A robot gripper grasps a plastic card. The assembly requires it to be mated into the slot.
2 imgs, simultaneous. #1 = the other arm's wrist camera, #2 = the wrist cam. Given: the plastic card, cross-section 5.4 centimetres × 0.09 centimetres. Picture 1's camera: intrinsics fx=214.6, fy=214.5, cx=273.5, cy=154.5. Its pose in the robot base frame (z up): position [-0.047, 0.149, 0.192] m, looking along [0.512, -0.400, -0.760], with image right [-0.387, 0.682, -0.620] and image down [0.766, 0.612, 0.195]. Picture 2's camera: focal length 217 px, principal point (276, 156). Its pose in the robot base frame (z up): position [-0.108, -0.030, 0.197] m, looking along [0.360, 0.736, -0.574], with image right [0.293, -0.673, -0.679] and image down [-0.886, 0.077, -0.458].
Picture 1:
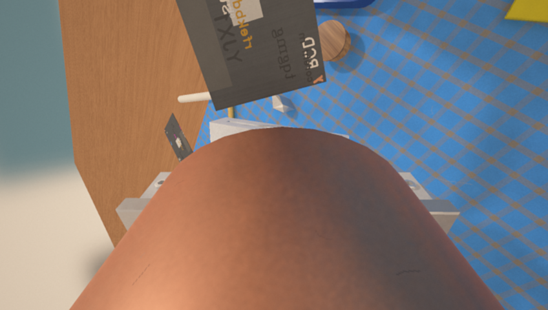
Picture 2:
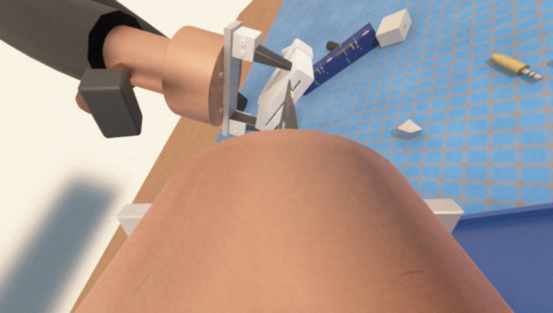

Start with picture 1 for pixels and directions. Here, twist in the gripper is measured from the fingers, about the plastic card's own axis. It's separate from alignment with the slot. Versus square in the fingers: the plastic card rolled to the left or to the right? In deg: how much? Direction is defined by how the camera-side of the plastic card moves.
13 deg left
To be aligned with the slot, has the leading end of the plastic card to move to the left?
no
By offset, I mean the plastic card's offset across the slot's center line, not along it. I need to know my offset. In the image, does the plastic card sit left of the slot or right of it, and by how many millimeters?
Left of it, 3.8 mm
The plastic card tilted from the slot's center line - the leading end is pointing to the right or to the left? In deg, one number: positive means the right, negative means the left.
18
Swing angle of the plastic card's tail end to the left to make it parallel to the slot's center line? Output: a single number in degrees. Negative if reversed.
-18
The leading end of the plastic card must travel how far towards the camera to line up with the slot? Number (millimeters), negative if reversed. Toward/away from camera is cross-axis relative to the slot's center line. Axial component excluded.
0.4
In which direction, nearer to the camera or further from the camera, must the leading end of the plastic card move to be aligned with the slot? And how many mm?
0.4 mm nearer
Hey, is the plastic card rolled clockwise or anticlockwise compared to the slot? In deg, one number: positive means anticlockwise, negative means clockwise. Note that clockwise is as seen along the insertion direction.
21
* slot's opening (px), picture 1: (275, 128)
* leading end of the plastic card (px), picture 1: (269, 96)
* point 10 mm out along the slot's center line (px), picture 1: (276, 108)
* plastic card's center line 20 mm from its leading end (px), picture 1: (257, 51)
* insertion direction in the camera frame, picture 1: [-0.05, 0.93, 0.36]
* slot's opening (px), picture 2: (281, 106)
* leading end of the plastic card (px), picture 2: (282, 113)
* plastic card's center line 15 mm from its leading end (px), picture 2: (282, 121)
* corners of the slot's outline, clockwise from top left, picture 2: (299, 81), (300, 82), (267, 126), (265, 125)
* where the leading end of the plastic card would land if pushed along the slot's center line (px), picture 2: (282, 102)
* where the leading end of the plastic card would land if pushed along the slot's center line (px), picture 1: (268, 127)
